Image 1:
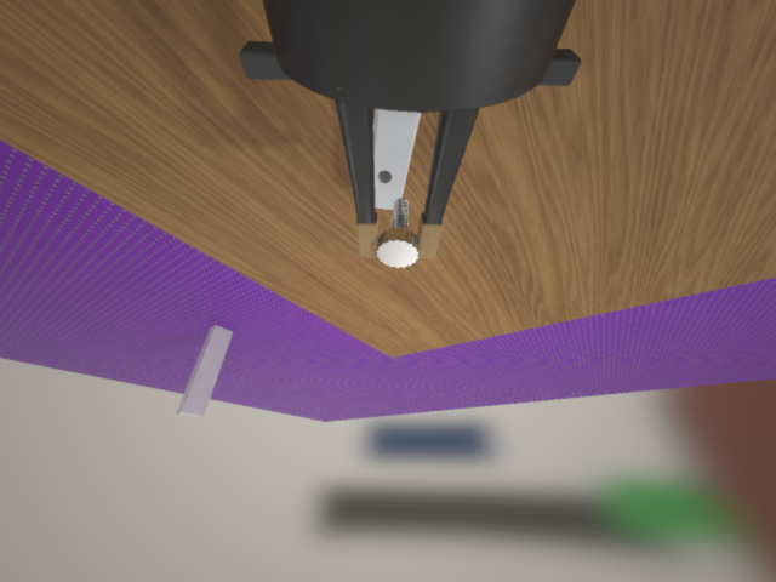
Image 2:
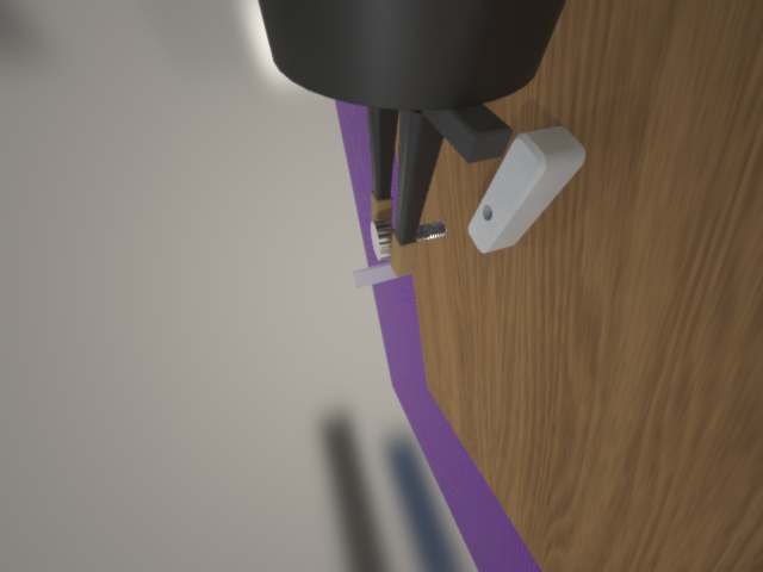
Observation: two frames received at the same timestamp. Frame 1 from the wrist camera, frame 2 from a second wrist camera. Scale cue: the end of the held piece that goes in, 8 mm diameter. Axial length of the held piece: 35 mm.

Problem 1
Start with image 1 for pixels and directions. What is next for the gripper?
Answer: Tilt the held piece's tail end 4° right, pivoting on its tip. Move the held piece 10 mm left and 7 mm farther from the camera. Then guide it straight in.
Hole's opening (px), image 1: (384, 177)
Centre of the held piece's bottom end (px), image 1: (401, 203)
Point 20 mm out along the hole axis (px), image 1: (384, 198)
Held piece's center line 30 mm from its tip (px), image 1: (398, 246)
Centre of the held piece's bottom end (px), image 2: (443, 228)
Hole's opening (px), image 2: (487, 213)
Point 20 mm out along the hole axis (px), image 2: (455, 220)
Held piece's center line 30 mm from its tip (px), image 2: (385, 239)
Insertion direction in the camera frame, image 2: [0.95, -0.26, 0.19]
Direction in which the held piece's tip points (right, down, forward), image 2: [0.96, -0.21, 0.16]
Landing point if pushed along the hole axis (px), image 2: (501, 213)
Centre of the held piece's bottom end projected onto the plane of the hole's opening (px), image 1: (400, 166)
